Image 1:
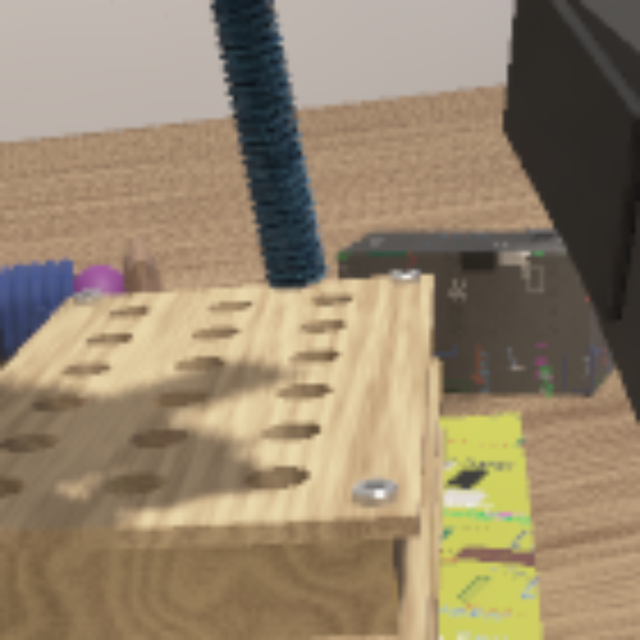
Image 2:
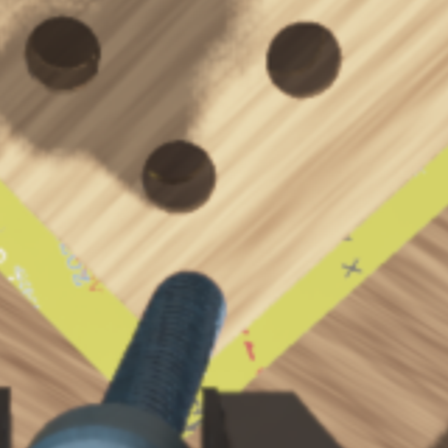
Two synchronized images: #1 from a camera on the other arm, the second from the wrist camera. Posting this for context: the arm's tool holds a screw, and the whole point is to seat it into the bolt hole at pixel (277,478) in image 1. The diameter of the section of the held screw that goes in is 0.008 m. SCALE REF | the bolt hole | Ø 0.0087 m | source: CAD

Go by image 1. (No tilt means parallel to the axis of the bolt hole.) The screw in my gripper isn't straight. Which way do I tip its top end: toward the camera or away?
Away from the camera.

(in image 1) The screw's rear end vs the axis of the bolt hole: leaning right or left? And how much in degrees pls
left, 5.7°

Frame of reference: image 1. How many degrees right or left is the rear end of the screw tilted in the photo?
5.7° left.

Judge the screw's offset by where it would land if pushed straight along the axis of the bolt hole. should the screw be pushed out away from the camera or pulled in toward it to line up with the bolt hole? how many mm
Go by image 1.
pushed out away from the camera, 5.8 mm

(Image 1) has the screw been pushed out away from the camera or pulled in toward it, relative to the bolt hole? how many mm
pulled in toward the camera, 5.8 mm

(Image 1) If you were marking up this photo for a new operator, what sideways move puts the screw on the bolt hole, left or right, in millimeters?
Left, 4.7 mm
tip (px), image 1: [297, 278]
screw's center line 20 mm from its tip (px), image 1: [267, 128]
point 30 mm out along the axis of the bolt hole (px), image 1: [257, 257]
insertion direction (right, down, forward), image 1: [0.11, 0.99, 0.08]
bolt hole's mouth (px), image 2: [179, 177]
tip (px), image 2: [189, 305]
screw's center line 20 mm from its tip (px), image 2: [159, 375]
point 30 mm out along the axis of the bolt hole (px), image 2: [190, 238]
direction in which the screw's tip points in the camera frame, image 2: [0.18, -0.42, 0.89]
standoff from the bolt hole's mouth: 28.0 mm
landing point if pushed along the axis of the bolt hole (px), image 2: [178, 240]
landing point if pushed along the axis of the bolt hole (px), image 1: [315, 489]
